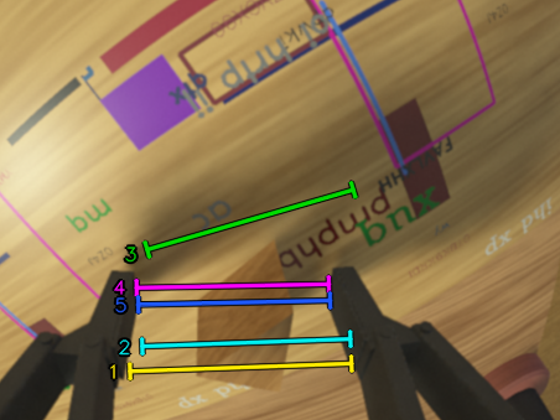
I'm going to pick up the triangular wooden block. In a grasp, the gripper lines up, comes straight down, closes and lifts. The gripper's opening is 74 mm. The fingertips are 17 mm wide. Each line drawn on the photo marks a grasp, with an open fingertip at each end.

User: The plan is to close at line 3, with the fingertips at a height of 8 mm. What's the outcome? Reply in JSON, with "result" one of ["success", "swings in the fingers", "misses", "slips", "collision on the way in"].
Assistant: {"result": "misses"}
